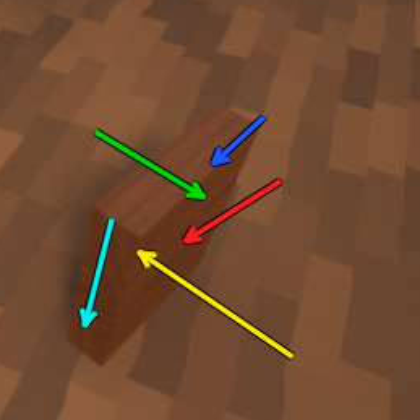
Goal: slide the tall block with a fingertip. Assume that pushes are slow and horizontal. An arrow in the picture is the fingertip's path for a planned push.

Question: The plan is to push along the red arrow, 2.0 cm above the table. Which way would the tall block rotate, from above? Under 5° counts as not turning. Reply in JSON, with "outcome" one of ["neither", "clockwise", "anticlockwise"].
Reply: {"outcome": "neither"}
